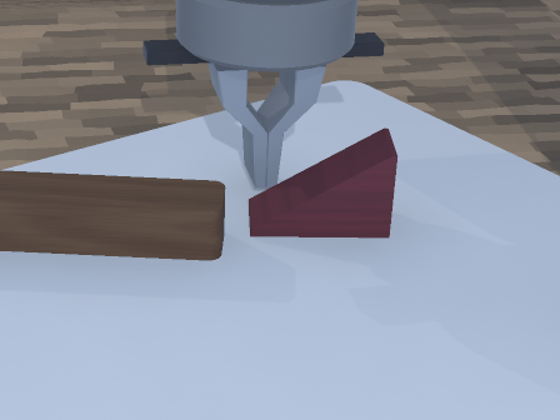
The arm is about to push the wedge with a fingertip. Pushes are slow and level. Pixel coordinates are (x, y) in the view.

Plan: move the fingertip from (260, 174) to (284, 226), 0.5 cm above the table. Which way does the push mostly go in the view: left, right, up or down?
down

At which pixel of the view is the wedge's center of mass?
(338, 194)

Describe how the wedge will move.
It slides, and turns counterclockwise by about 60° (seen from above).
